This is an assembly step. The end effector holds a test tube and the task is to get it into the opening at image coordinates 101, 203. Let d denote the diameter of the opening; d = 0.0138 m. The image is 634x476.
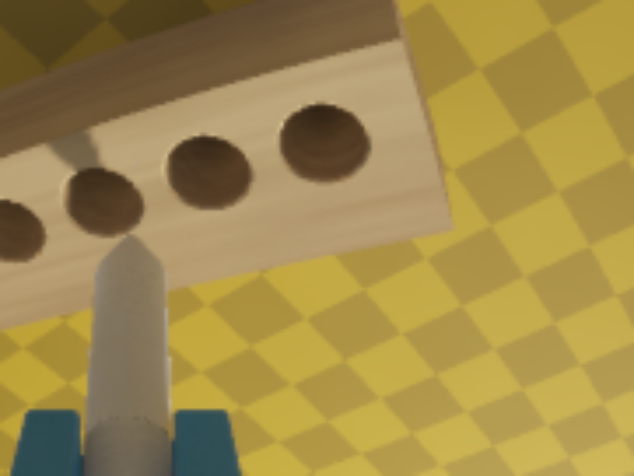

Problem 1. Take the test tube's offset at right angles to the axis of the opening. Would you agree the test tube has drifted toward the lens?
No
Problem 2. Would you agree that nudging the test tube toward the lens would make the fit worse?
No
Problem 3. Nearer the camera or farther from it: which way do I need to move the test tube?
Nearer the camera.
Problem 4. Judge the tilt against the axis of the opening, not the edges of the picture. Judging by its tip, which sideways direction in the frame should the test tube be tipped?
Right
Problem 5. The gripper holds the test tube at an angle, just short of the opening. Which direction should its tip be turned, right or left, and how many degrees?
Right, 8 degrees
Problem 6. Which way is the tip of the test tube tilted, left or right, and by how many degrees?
Left, 8 degrees
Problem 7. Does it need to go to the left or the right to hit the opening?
left
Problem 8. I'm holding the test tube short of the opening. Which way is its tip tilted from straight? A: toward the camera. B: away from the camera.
B
